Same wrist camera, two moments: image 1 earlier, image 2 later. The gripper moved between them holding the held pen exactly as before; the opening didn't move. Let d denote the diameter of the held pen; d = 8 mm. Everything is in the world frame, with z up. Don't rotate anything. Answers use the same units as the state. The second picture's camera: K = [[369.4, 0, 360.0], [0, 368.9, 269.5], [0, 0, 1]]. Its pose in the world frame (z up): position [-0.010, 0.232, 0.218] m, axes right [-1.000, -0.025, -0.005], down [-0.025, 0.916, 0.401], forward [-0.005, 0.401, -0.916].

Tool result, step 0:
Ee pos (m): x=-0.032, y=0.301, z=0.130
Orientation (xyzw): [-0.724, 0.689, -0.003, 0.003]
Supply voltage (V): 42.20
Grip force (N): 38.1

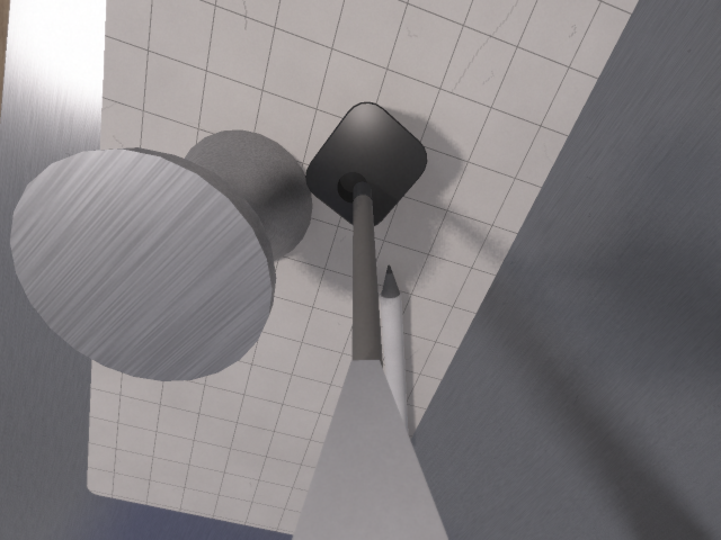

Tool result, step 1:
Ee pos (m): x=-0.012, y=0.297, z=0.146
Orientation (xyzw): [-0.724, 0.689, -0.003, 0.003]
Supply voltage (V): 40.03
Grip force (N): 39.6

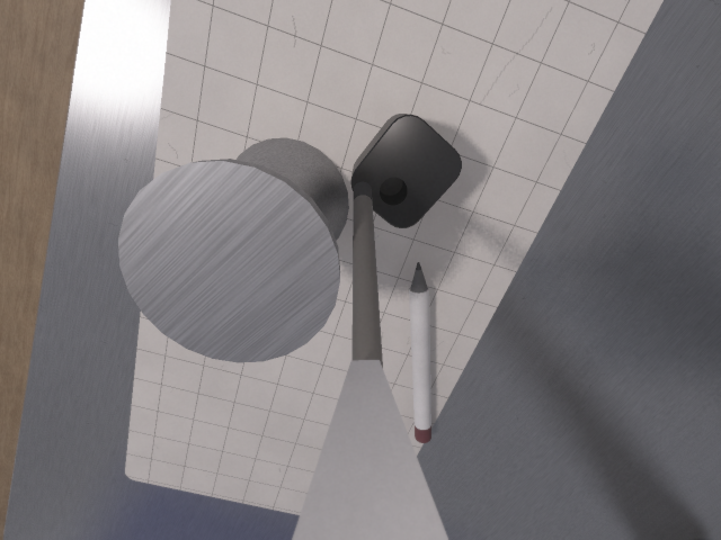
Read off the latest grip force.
39.6 N
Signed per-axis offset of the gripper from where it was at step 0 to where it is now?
x=0.020, y=-0.004, z=0.016
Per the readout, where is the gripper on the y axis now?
0.297
